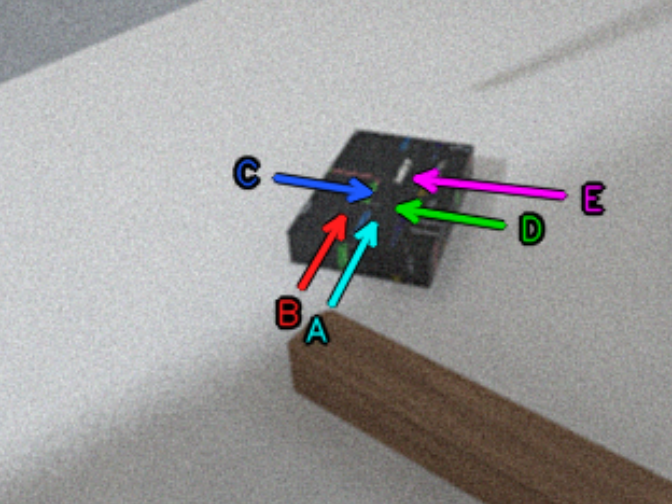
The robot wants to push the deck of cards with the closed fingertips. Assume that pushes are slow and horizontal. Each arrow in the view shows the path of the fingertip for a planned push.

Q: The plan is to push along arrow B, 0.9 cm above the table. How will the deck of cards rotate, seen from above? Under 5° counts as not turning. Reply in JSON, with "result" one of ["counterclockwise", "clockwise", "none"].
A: {"result": "clockwise"}
